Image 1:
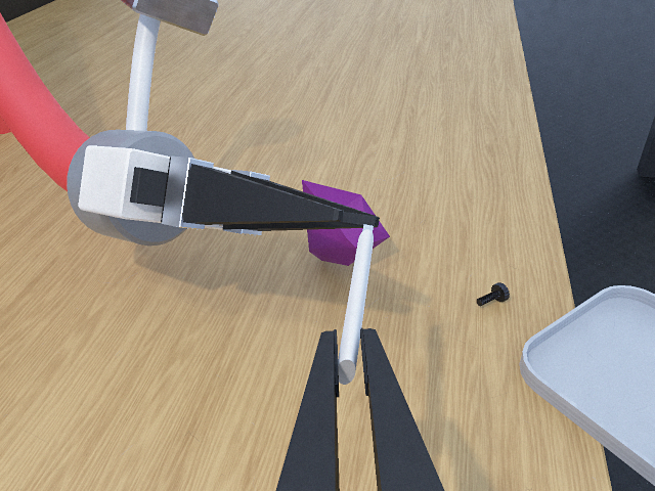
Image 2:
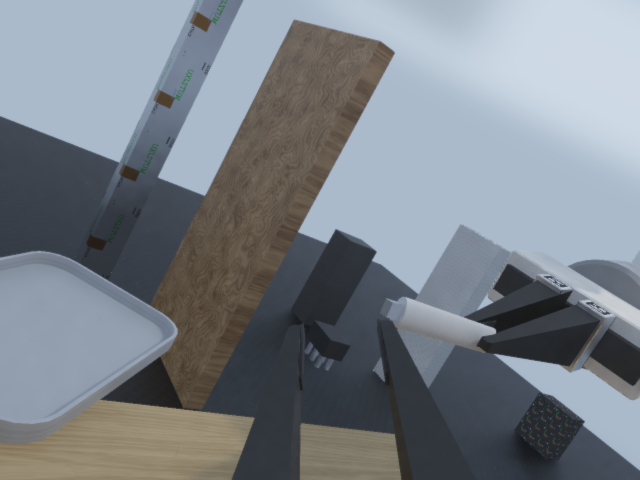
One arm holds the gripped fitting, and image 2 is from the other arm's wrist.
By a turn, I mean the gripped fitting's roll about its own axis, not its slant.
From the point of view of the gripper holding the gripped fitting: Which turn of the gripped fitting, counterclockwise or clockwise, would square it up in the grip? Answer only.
counterclockwise
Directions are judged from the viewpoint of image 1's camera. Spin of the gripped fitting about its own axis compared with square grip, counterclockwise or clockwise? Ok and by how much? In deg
clockwise, 11.0°
